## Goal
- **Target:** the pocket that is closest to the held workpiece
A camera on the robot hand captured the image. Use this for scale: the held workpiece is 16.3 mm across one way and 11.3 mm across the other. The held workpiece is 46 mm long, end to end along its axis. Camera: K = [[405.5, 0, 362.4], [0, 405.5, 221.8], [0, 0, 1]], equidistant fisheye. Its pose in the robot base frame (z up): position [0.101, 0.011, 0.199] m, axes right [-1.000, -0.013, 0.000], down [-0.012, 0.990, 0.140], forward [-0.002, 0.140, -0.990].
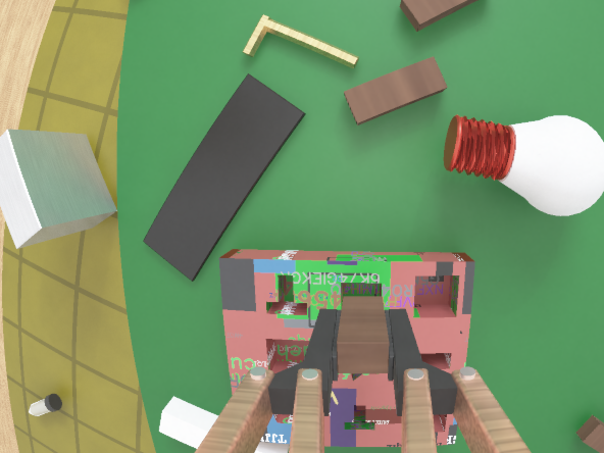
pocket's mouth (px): (361, 297)
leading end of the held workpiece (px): (362, 308)
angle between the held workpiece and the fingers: 8°
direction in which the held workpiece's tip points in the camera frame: [0.00, -0.14, 0.99]
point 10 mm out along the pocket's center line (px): (361, 304)
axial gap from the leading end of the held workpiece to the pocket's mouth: 16.2 mm
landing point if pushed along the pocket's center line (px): (362, 296)

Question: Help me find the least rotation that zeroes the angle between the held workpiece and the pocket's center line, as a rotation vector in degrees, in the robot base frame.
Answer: [0, 0, 0]

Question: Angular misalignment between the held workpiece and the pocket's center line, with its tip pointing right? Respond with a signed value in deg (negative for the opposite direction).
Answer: 0

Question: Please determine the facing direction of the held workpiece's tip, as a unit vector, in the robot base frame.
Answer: [0.00, 0.00, -1.00]

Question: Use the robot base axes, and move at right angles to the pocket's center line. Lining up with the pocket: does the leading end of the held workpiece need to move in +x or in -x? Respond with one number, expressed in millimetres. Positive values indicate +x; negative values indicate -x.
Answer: +0.8

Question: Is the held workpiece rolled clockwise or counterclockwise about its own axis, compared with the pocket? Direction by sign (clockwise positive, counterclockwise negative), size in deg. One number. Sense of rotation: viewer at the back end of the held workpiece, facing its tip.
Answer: -1

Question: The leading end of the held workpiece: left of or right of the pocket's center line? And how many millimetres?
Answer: right, 0.8 mm

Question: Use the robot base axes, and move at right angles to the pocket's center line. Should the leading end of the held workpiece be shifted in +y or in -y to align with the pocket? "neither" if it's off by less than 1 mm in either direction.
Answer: neither
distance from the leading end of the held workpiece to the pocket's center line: 0.8 mm
